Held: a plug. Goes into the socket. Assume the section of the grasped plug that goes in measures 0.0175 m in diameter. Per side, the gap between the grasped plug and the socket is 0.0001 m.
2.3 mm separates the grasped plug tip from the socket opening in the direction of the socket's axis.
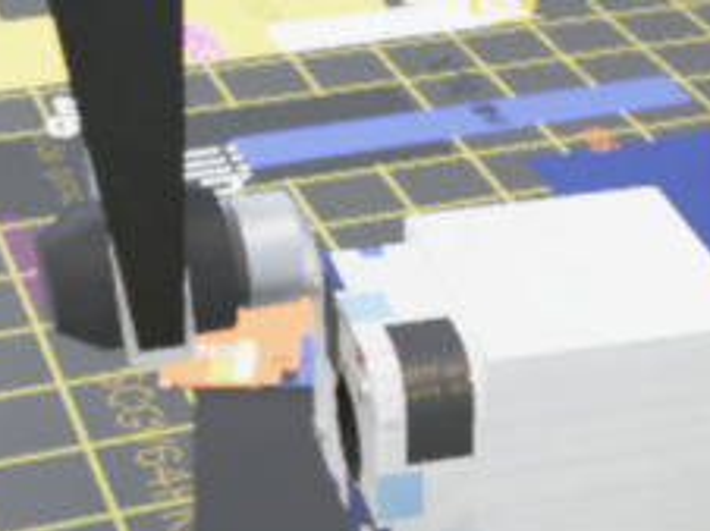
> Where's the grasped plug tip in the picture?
(305, 244)
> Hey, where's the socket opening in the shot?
(347, 428)
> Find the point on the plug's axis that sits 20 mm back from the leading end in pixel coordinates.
(183, 263)
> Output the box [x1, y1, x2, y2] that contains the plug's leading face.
[294, 205, 316, 283]
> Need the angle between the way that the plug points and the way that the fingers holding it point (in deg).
89
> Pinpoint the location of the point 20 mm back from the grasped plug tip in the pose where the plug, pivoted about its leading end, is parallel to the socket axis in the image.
(181, 259)
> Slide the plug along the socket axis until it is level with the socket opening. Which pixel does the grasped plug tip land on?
(319, 242)
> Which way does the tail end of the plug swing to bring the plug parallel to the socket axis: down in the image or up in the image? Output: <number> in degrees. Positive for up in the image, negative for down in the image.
2
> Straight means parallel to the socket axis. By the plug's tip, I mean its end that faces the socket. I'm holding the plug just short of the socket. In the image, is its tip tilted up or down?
Up
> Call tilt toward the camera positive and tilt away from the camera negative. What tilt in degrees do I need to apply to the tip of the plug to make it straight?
+3°
